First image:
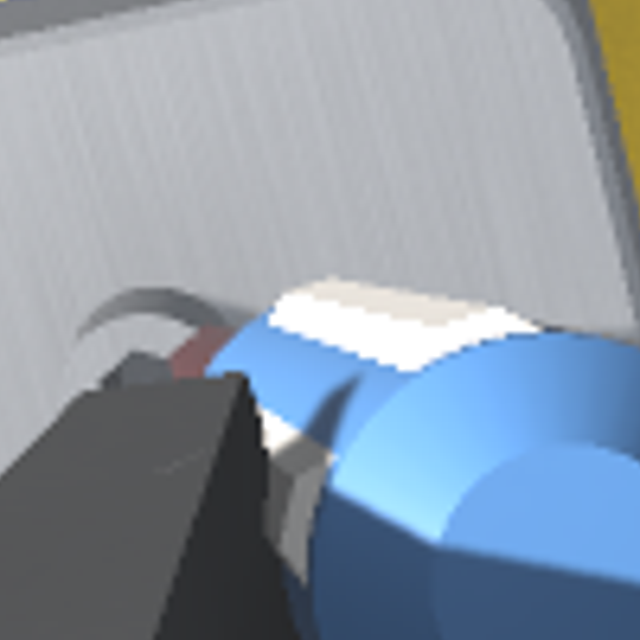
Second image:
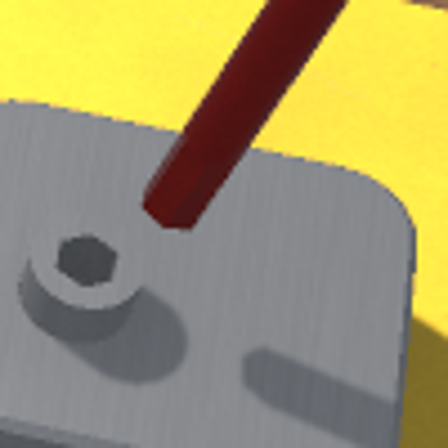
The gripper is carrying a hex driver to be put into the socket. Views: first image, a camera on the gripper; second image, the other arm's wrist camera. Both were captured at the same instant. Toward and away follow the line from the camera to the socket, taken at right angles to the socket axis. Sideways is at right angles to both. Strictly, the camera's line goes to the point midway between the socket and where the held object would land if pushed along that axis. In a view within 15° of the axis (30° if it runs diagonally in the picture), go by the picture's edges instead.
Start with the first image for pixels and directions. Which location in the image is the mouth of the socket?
(146, 395)

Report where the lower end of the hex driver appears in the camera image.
(214, 371)

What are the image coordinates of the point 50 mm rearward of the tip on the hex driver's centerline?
(276, 407)

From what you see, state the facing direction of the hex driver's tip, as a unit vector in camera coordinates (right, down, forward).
[-0.25, -0.05, 0.97]

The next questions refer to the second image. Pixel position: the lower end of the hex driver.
(166, 211)

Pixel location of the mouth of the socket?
(87, 260)

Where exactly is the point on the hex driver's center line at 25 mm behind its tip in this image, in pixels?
(288, 30)

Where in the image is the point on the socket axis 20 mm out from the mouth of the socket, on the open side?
(127, 141)

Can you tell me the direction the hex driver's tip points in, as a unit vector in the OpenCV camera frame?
[-0.29, 0.67, 0.68]

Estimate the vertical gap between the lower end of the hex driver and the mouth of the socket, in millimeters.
7.0 mm

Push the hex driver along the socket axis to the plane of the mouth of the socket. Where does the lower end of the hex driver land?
(151, 251)

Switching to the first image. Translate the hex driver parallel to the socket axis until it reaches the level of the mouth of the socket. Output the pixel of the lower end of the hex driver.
(225, 338)

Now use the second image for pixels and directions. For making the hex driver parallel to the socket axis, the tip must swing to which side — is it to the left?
No

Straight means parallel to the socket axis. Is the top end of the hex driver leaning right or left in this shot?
Right.

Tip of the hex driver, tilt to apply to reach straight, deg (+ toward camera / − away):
-15°

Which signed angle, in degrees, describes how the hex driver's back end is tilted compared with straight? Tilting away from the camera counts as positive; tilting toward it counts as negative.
+15°

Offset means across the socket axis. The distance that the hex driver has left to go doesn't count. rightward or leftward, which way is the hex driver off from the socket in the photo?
rightward

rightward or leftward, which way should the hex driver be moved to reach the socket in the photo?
leftward

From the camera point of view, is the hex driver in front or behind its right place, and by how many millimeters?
Behind, 3.6 mm

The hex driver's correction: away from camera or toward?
Toward the camera.

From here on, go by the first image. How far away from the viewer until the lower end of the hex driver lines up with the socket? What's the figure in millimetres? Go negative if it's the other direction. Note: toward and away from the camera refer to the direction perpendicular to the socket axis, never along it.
+5.6

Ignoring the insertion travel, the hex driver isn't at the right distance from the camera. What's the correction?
Move it farther from the camera.
